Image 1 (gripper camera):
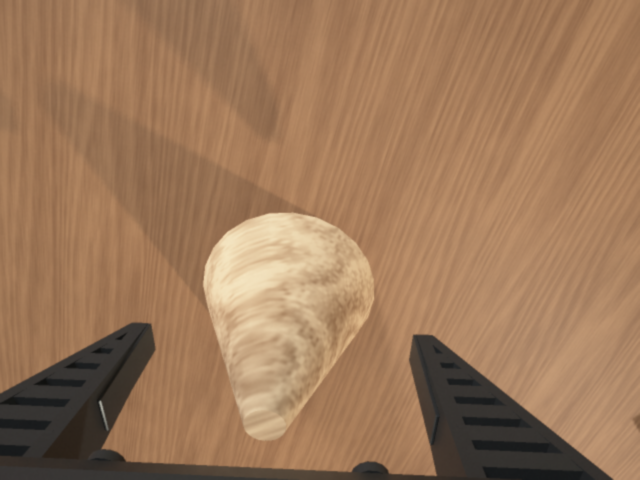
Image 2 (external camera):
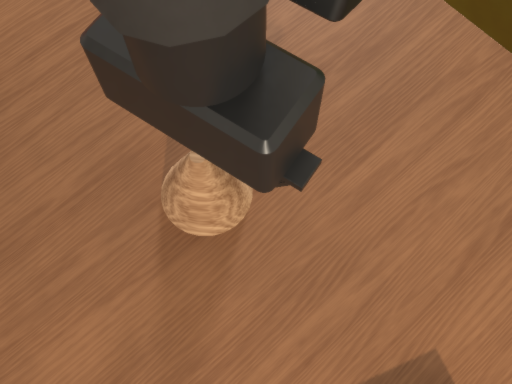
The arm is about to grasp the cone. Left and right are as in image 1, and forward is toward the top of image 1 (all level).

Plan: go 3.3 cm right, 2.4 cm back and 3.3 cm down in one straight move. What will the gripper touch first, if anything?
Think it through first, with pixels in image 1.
Path of the gripper's tip: (281, 341) to (389, 336)
Height above the table: 4.3 cm to 1.0 cm
After 2.1 cm, a finger hits the cone at (221, 342).
Answer: The cone
